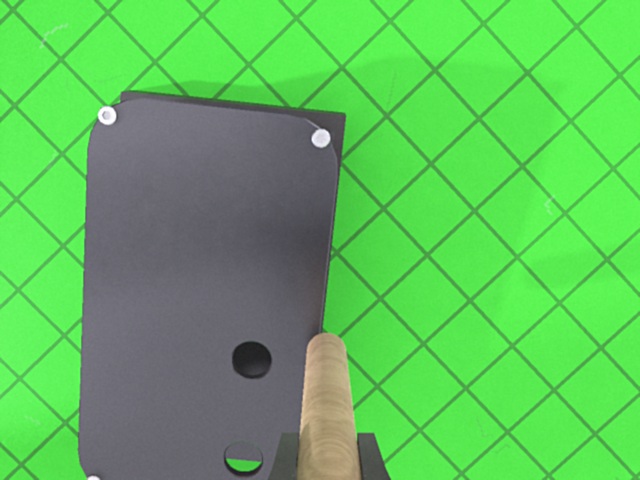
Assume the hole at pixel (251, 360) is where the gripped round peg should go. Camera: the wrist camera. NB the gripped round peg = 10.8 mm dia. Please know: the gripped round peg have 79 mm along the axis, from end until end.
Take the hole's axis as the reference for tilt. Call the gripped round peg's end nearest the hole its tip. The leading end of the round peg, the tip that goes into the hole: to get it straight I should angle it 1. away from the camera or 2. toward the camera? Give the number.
2
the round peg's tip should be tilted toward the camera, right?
yes
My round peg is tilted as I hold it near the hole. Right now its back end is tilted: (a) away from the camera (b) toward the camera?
b
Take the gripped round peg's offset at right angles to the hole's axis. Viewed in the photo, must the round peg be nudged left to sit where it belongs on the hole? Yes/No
Yes
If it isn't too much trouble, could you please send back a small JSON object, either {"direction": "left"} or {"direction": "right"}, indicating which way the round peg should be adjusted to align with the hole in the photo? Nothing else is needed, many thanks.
{"direction": "left"}
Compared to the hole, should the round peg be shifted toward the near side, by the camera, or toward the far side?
Toward the far side, 7.3 mm.
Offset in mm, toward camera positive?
7.3 mm
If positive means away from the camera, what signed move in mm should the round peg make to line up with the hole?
+7.3 mm
